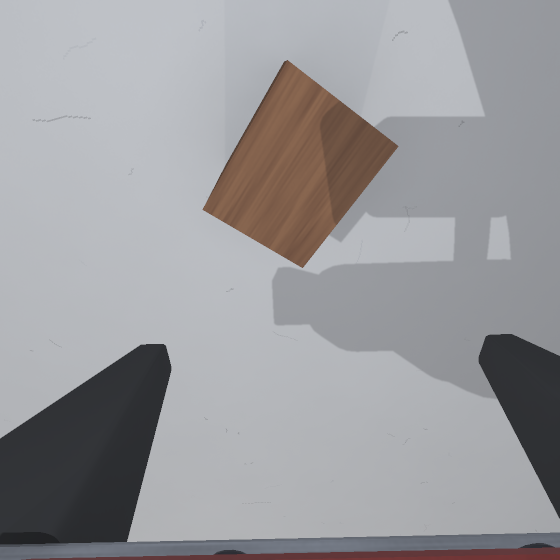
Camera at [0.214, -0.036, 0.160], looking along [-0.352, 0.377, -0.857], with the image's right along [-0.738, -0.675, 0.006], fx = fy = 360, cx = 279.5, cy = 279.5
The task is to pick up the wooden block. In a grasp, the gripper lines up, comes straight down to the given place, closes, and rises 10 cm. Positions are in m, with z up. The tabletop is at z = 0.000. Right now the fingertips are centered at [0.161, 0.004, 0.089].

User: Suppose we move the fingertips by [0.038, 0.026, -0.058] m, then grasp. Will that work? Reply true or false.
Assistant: false

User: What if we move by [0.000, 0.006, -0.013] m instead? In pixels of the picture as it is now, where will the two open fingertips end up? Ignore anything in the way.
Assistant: [168, 338] and [442, 330]

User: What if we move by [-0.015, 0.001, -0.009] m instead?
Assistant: [217, 362] and [492, 355]
